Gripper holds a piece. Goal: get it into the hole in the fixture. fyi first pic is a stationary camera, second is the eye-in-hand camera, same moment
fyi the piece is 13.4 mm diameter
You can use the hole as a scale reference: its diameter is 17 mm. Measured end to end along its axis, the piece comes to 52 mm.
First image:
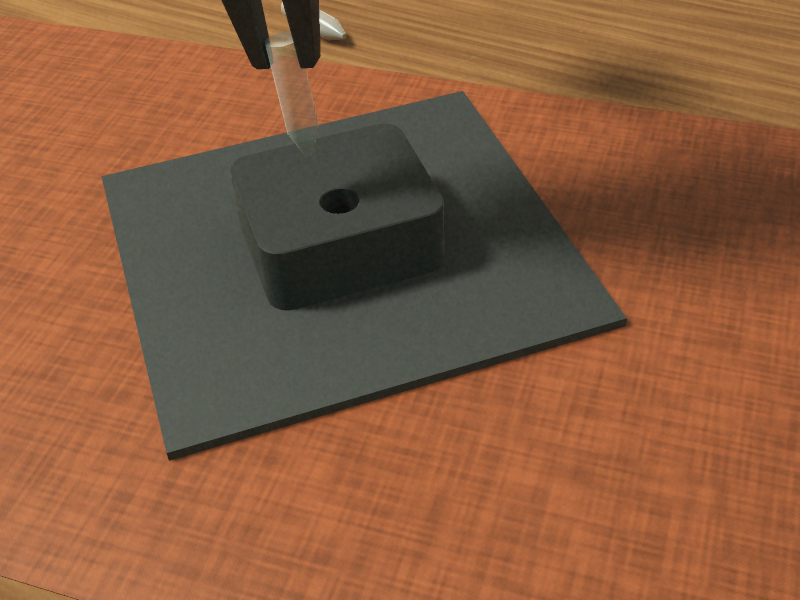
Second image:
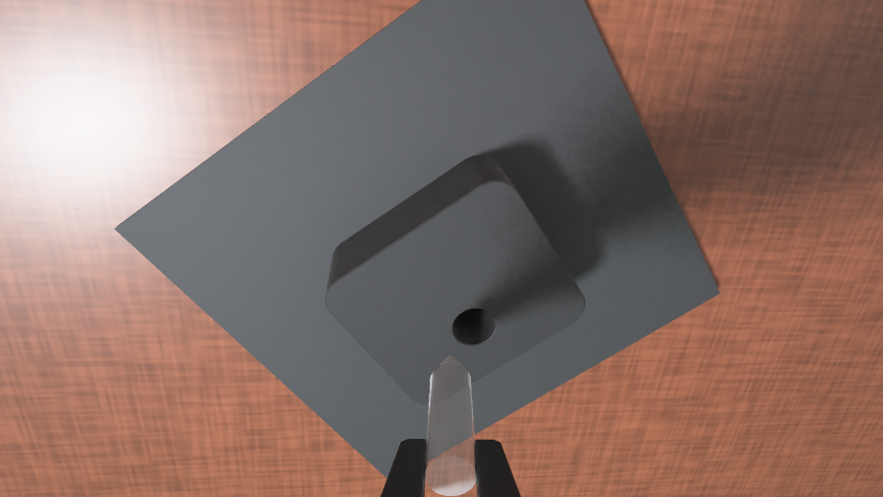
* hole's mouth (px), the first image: (339, 200)
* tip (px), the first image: (309, 154)
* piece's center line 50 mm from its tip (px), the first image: (283, 45)
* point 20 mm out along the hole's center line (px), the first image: (335, 163)
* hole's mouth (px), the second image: (474, 327)
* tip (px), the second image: (450, 359)
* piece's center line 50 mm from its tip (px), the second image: (450, 469)
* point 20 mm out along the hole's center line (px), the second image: (483, 359)
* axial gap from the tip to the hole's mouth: 21.3 mm
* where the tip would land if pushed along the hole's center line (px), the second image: (443, 325)
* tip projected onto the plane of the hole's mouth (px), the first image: (314, 194)

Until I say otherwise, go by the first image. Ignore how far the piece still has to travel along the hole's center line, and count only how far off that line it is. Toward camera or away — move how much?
6.1 mm toward the camera.

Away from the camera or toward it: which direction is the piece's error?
Away from the camera.

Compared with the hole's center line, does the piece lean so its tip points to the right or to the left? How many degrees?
right, 5 degrees

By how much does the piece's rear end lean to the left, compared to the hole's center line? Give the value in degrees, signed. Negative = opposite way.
+5

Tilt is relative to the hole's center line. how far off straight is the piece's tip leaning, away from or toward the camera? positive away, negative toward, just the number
-6°

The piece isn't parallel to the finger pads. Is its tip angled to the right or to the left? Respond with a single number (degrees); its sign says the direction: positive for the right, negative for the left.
0
